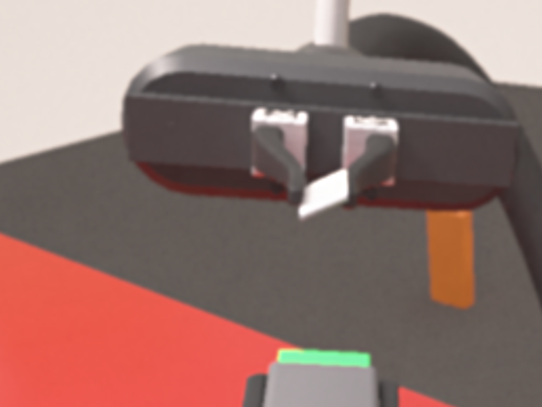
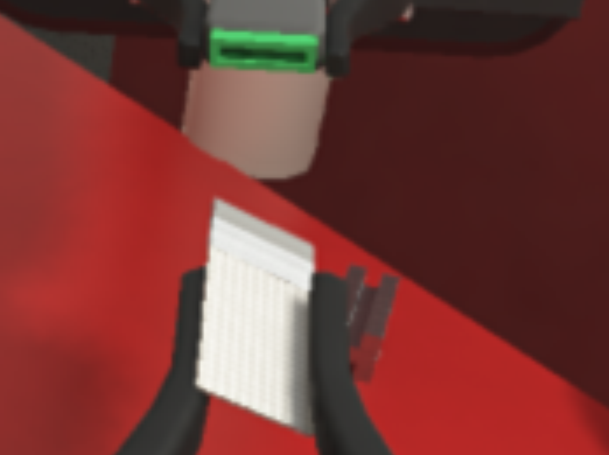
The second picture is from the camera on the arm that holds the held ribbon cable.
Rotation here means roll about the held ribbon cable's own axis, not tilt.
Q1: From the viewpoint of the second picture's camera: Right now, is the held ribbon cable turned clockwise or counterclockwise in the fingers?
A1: Clockwise
